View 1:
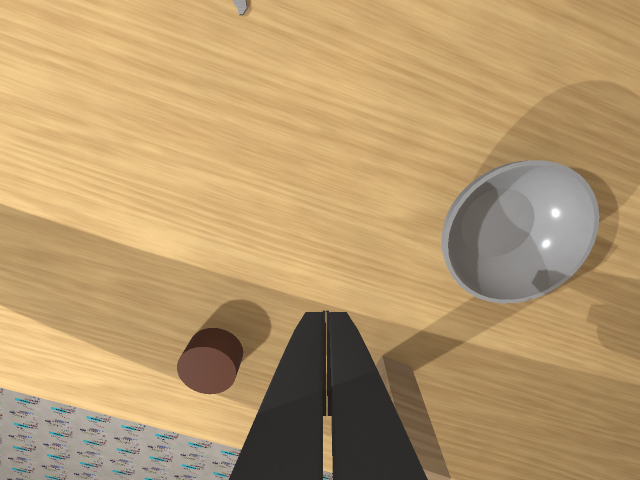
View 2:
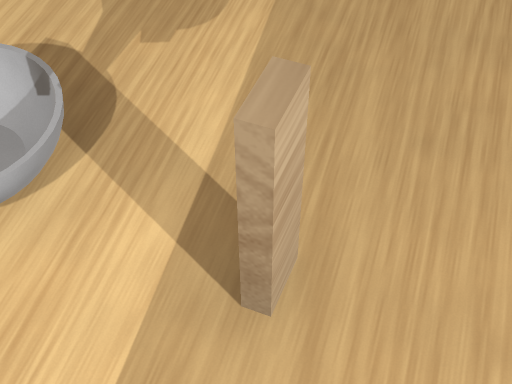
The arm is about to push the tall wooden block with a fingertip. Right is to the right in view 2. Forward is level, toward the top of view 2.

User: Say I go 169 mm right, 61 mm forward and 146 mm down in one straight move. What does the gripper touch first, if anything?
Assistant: The tall wooden block
